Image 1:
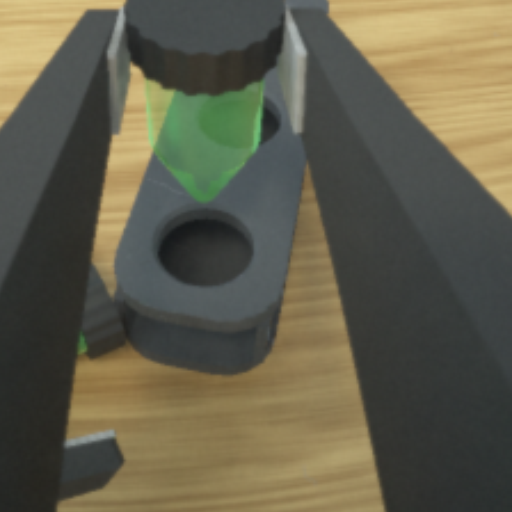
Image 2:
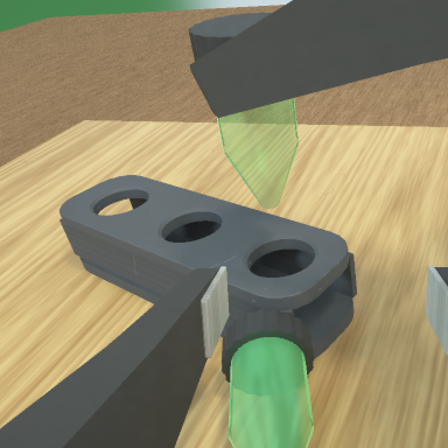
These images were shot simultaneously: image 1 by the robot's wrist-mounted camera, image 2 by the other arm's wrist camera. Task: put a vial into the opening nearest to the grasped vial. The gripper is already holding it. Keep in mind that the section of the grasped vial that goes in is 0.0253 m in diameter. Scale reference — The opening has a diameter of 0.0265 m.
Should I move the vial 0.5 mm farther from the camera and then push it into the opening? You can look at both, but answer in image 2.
Yes. It's already straight, so go ahead.

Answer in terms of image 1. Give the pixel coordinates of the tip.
[203, 192]

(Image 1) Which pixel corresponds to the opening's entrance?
[205, 243]

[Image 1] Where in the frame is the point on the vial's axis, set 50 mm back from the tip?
[204, 42]

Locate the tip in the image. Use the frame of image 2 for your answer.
[270, 204]

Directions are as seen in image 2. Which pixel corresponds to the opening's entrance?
[280, 254]

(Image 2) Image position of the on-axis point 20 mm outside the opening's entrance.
[271, 209]

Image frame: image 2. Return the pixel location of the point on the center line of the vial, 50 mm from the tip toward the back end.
[248, 62]

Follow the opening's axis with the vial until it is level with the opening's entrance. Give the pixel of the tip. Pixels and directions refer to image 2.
[280, 255]

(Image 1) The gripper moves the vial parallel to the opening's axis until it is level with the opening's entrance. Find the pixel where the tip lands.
[203, 243]
